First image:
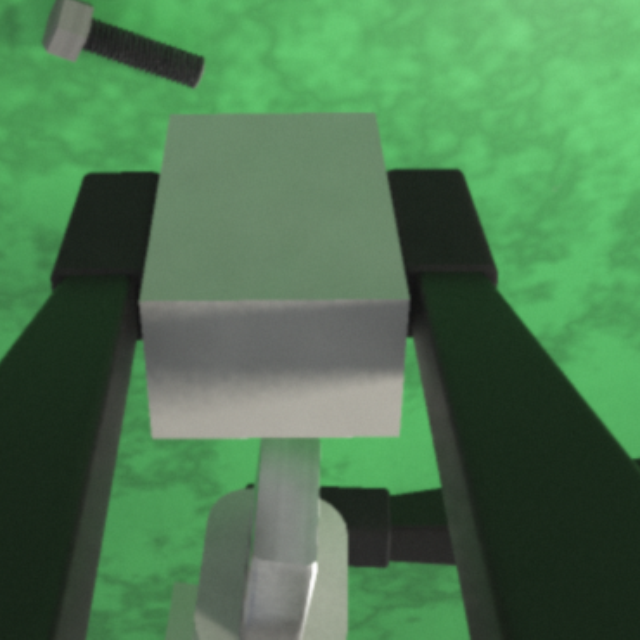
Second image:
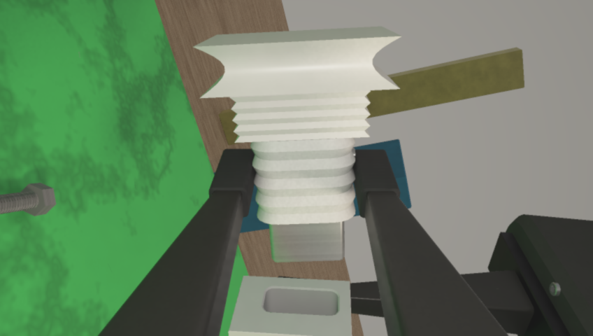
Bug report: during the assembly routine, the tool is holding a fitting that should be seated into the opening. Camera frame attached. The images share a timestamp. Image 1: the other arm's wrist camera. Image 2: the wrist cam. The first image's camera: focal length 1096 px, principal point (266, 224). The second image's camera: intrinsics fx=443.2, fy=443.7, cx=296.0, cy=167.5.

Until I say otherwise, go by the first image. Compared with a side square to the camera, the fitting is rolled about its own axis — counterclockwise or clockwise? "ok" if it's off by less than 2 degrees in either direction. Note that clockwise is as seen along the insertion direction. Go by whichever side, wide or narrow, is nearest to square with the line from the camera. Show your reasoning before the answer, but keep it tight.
Across its tip, its midline runs from (258, 489) to (318, 497)
Square to the camera, that would run from (258, 487) to (318, 499)
So it's rolled about 5° clockwise
Answer: Clockwise

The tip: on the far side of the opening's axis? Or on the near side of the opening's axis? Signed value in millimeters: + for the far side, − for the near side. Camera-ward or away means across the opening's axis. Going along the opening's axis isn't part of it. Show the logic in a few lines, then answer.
The first image: tip at (288, 493), opening at (257, 337)
The second image: tip at (308, 254), opening at (301, 300)
Let g be the gap along the axis, d the offset away from the first image's camera, and s the offset to the right in the first image
s ≈ 3.7 mm
In the first image it looks 20.3 mm out along the axis: 0.78 g - 0.62 d + 0.01 s = 20.3
In the second image it looks 2.3 mm across the axis (right is positive): -1.0 d - 0.07 s = 2.3
Solving: g = 23.9 mm, d = -2.6 mm
Answer: -2.6

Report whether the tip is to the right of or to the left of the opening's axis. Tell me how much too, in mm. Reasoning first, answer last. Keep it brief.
Tip at (288, 493), opening at (257, 337)
Gap along the axis ≈ 23.9 mm
Pushed straight in, it lands at (288, 350)
Its miss has a component of 31.2 px right
Scale that way ≈ 8.37 px/mm
Offset = 31.2 / 8.37 = 3.7 mm
Answer: Right, 3.7 mm

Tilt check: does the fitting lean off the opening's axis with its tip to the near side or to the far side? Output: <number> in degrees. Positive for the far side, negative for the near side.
-3

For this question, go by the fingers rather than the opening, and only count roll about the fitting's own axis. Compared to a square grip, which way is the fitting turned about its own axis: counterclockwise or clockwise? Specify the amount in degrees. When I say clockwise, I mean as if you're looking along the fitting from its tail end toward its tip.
0 degrees

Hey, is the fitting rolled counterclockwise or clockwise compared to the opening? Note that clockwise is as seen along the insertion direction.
Counterclockwise
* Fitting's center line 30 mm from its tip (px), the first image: (264, 629)
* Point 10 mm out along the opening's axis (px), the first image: (258, 399)
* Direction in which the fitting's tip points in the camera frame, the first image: [0.10, -0.80, -0.58]
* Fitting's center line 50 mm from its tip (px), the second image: (300, 100)
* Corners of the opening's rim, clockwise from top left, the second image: (266, 286), (338, 290), (338, 314), (262, 310)
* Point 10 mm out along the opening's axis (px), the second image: (301, 278)
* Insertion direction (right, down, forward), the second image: [0.00, 0.88, 0.48]
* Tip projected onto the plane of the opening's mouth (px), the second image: (307, 308)
